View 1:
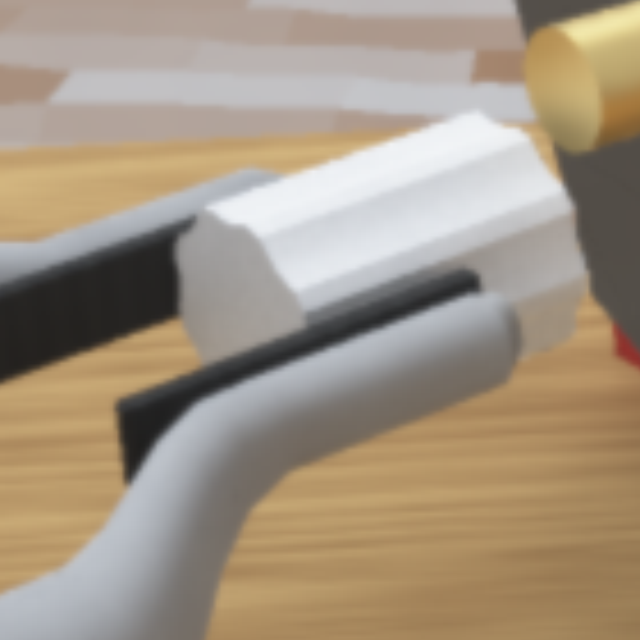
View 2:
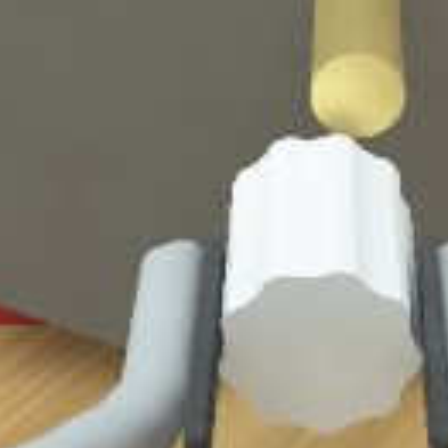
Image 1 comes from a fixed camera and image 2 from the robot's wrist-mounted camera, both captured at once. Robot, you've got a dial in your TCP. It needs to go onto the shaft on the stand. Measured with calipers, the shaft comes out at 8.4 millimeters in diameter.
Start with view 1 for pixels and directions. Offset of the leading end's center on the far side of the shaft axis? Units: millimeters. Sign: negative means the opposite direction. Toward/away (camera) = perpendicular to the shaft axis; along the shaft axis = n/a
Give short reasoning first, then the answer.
View 1: leading end at x=515, y=230, shaft at x=562, y=90
View 2: leading end at x=319, y=209, shaft at x=357, y=96
Let g be the gap along the axis, d the offset away from view 1's camera, and s the offset downward in view 1
s ≈ 7.8 mm
In view 1 it looks 5.7 mm out along the axis: 0.85 g + 0.53 d - 0.01 s = 5.7
In view 2 it looks -3.6 mm across the axis (right is positive): -0.89 d + 0.46 s = -3.6
Solving: g = 1.8 mm, d = 8.1 mm
Answer: 8.1

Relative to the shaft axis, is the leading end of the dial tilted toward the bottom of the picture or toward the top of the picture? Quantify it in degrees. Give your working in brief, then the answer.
Leading end at x=515, y=230
20 mm back along its center line: x=259, y=327
If it were straight, that would be at x=255, y=314
The difference has a component of 13.3 px toward the bottom of the picture
At about 15.87 px/mm, that's 13.3 / 15.87 = 0.8 mm
Its tail end leans asin(0.8 / 20) = 2° that way, so its leading end points toward the top of the picture
Answer: Up, 2 degrees

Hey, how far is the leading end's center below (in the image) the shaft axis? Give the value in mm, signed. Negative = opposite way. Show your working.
Leading end at x=515, y=230, shaft at x=562, y=90
Gap along the axis ≈ 1.7 mm
Pushed straight on, it lands at x=536, y=223
Its miss has a component of 119.6 px toward the bottom of the picture
Scale that way ≈ 15.32 px/mm
Offset = 119.6 / 15.32 = 7.8 mm
Answer: 7.8
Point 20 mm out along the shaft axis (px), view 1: x=298, y=169
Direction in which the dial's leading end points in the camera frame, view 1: [0.74, -0.33, 0.59]
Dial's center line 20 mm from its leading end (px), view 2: x=319, y=346
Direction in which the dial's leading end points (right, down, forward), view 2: [0.03, -0.48, 0.88]
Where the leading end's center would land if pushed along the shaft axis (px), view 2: x=319, y=199

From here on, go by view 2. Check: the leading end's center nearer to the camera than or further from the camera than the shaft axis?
Further

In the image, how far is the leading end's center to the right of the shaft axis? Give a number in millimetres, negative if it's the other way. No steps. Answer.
-3.3

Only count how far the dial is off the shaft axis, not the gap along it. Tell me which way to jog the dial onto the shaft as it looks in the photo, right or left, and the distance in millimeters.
Right, 3.3 millimeters
